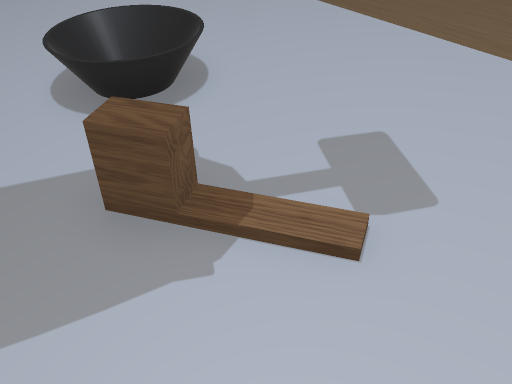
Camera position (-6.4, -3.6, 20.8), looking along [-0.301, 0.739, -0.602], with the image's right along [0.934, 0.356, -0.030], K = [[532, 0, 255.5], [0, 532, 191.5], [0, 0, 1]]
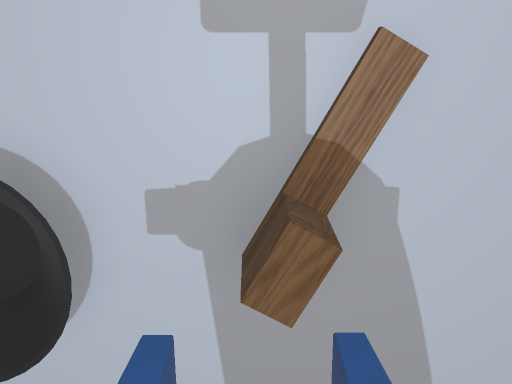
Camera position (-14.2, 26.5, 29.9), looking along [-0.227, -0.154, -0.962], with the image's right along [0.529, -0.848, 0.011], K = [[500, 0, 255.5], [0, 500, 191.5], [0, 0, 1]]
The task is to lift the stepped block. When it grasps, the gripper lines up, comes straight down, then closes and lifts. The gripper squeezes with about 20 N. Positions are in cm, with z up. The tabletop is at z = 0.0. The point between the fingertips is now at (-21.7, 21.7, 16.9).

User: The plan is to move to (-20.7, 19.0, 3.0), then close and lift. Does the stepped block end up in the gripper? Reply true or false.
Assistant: true
